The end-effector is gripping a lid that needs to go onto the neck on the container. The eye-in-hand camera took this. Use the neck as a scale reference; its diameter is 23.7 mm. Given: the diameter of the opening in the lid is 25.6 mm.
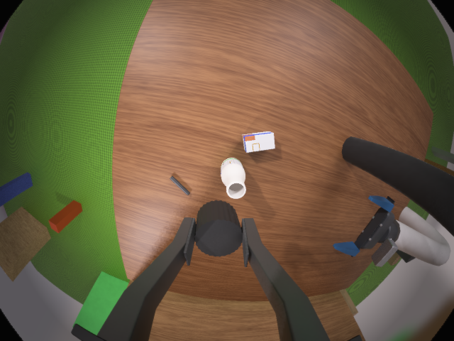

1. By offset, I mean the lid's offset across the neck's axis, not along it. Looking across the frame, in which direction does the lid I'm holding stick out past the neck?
To the left.
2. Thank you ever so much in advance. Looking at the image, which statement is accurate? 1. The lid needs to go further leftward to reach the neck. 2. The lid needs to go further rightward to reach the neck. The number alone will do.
2
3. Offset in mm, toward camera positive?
18.9 mm
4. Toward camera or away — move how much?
18.9 mm away from the camera.
